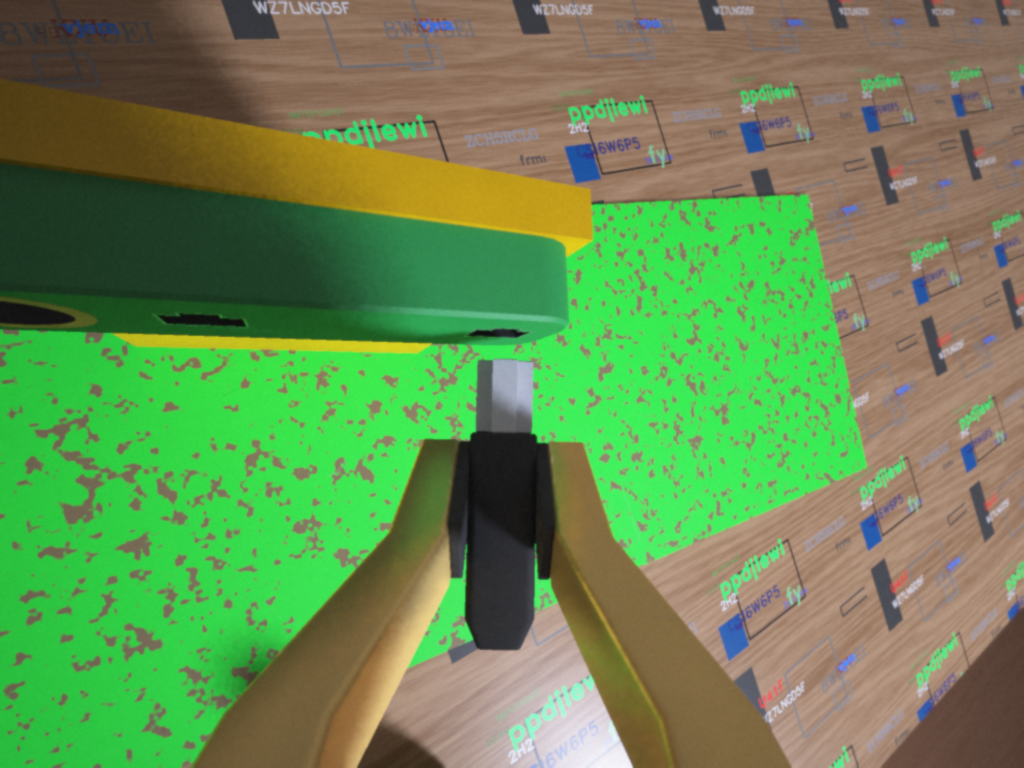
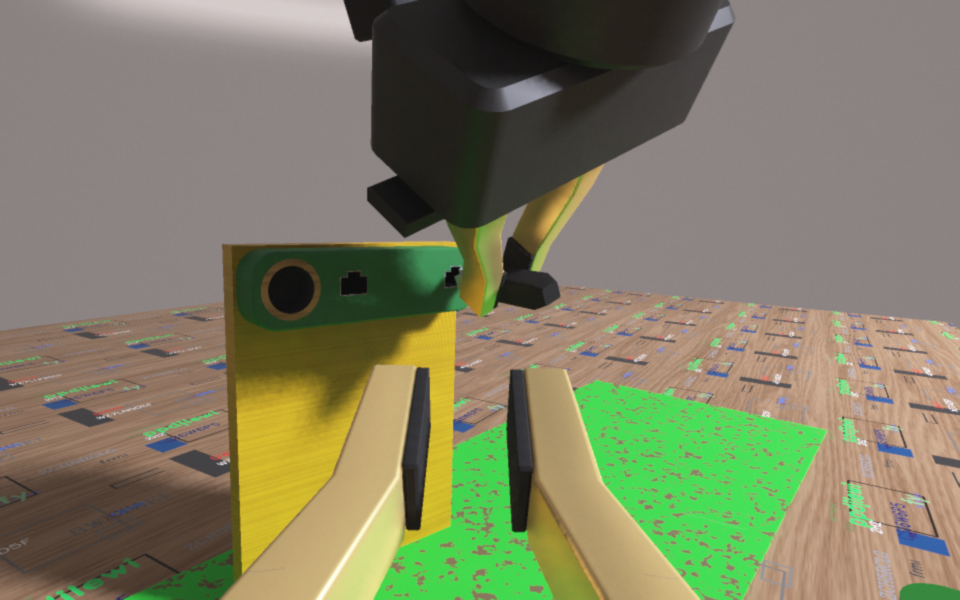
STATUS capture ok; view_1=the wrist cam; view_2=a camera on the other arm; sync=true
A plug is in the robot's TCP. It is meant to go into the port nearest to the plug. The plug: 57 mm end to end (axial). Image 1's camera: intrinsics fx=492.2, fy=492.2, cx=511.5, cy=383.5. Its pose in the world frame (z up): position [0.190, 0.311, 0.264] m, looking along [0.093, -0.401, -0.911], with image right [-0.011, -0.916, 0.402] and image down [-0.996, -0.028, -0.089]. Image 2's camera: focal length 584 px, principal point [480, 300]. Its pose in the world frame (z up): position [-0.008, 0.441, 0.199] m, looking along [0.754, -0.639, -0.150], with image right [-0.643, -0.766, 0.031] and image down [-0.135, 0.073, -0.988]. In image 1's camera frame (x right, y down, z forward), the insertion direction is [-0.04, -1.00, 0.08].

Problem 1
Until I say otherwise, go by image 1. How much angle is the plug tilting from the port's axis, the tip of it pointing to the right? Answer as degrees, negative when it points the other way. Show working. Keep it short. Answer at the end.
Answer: Tip at [505, 362]
50 mm back along its center line: [499, 606]
If it were straight, that would be at [514, 603]
The difference has a component of 14.4 px to the left
At about 4.9 px/mm, that's 14.4 / 4.9 = 2.9 mm
Its tail end leans asin(2.9 / 50) = 3° that way, so its tip points to the right
Answer: 3

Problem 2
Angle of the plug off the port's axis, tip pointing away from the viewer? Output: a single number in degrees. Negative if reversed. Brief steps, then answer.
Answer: Tip at [505, 362]
50 mm back along its center line: [499, 606]
If it were straight, that would be at [514, 603]
The difference has a component of 2.2 px toward the viewer
At about 1.79 px/mm, that's 2.2 / 1.79 = 1.2 mm
Its tail end leans asin(1.2 / 50) = 1° that way, so its tip points away from the viewer
Answer: 1

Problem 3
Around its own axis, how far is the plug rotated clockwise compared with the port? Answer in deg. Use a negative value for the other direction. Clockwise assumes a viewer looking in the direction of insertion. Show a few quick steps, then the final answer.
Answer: Across its tip, its midline runs from [478, 361] to [532, 363]
Matched to the port, that would run from [479, 360] to [529, 364]
So it's rolled about 23° anticlockwise
Answer: -23
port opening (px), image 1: [497, 333]
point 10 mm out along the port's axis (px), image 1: [499, 379]
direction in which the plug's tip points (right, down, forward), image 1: [0.02, -0.99, 0.11]
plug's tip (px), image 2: [465, 277]
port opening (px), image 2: [455, 278]
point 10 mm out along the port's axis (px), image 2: [468, 281]
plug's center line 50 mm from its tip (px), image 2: [539, 291]
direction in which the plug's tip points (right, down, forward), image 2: [-0.62, -0.14, 0.78]
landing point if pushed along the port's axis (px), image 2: [457, 276]
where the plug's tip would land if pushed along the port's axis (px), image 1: [504, 333]

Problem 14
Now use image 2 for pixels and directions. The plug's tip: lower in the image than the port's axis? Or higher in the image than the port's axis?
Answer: higher

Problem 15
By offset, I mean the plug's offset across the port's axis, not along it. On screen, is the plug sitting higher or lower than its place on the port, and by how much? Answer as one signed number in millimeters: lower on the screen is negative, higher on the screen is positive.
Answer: +1.3 mm
